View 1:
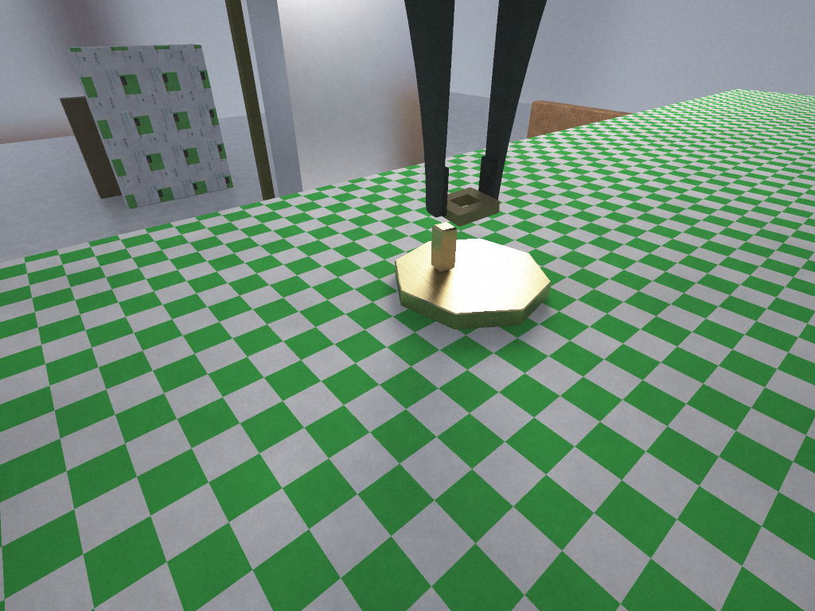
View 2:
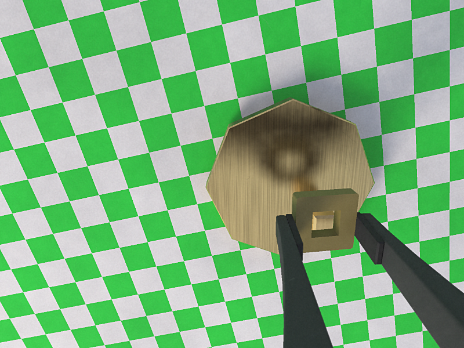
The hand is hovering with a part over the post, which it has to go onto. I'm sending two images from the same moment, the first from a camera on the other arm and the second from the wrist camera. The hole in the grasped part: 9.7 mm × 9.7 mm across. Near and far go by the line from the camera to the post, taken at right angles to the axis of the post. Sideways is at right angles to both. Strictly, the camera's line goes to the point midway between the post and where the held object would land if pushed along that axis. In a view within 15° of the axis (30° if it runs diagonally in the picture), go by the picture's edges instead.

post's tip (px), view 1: (444, 226)
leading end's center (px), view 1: (465, 211)
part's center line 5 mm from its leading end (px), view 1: (464, 200)
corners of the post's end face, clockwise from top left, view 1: (434, 224), (446, 222), (454, 227), (442, 230)
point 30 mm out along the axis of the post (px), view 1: (448, 158)
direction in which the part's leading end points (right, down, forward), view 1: [0.09, 0.80, 0.59]
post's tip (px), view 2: (324, 226)
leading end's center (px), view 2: (320, 217)
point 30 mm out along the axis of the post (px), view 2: (351, 274)
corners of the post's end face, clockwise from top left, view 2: (316, 218), (333, 218), (332, 233), (315, 233)
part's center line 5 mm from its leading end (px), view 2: (326, 224)
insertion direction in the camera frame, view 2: [0.00, -0.33, 0.94]
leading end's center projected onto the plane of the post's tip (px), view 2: (314, 206)
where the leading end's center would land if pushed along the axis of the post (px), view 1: (463, 230)

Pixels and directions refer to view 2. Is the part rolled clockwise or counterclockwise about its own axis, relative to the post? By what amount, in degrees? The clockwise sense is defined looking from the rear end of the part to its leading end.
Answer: 0°

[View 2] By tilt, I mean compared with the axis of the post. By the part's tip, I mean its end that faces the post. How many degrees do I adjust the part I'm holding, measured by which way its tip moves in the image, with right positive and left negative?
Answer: 5°

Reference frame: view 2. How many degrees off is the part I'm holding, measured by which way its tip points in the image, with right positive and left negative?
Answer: -5°

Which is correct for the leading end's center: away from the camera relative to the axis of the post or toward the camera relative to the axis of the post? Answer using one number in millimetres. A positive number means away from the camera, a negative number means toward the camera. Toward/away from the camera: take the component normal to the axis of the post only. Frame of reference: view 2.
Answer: -10

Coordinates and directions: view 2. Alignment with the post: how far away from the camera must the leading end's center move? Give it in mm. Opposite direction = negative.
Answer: 10
